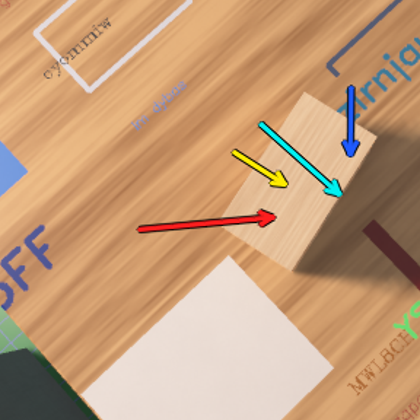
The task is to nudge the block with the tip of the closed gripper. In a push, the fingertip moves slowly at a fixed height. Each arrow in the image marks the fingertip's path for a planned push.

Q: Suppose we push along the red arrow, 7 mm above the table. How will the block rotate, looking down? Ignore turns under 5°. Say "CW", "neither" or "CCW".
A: CCW

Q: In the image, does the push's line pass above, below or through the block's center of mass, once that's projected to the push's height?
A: Below it

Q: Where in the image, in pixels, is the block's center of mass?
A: (298, 188)

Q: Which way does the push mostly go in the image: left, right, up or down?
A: right
